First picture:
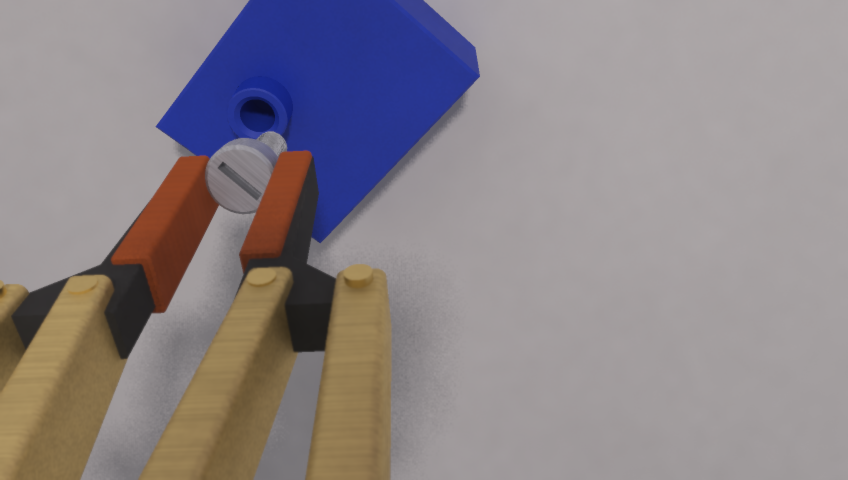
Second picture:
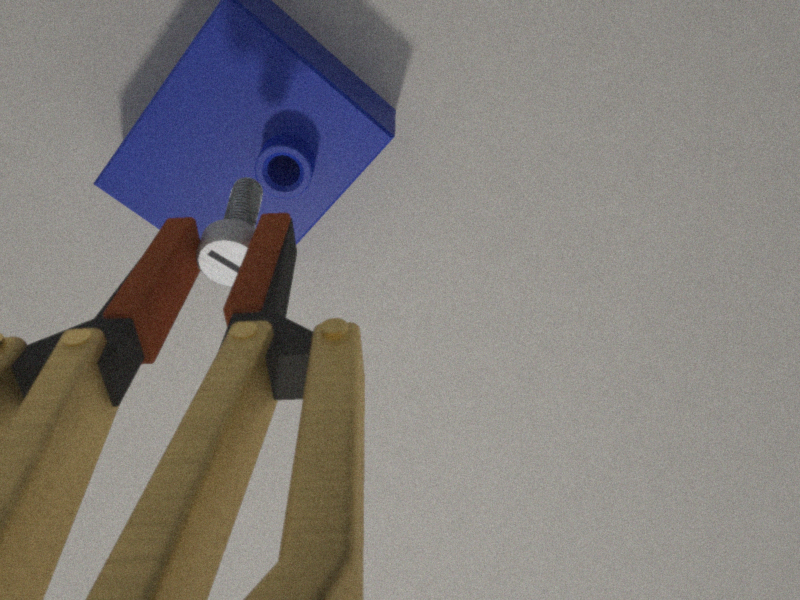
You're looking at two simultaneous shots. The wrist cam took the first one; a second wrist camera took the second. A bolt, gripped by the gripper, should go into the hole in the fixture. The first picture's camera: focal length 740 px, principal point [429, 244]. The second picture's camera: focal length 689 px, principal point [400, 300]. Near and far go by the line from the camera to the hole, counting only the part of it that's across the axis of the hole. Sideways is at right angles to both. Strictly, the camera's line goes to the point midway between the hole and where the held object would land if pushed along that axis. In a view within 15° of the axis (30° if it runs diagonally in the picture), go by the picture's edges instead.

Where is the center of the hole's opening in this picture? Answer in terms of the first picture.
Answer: [256, 117]

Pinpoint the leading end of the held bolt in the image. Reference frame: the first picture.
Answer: [271, 146]

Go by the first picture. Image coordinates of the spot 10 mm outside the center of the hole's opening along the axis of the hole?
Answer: [248, 132]

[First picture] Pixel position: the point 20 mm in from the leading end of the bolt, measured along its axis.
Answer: [252, 168]

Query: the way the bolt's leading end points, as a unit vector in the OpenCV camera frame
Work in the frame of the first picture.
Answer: [0.02, -0.36, 0.93]

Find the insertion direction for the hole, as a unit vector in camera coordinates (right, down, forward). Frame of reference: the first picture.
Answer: [0.00, -0.53, 0.85]

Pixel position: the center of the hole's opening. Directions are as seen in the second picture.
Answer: [283, 172]

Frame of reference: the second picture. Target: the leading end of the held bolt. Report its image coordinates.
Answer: [248, 189]

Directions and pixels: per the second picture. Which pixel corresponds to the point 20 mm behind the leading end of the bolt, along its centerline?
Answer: [236, 236]

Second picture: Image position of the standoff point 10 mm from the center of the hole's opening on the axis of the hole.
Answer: [277, 186]

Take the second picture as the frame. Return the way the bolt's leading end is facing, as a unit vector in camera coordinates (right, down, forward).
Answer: [-0.01, -0.68, 0.73]

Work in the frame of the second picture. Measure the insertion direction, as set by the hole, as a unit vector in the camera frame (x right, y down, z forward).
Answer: [0.00, -0.53, 0.85]

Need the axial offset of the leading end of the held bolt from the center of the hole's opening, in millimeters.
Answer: 15

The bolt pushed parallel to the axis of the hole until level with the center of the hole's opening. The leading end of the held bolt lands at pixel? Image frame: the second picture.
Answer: [258, 167]

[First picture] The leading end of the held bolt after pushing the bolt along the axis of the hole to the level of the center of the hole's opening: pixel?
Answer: [282, 122]

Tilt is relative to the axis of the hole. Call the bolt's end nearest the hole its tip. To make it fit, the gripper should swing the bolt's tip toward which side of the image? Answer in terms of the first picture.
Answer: Left

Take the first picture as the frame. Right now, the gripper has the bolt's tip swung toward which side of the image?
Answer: Right

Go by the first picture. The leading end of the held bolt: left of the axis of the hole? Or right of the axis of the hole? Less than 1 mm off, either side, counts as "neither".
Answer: right

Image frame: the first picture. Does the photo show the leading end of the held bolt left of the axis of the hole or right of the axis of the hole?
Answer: right

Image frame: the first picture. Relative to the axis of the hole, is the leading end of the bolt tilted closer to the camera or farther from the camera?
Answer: farther

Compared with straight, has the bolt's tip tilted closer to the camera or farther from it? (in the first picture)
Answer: Farther from the camera.
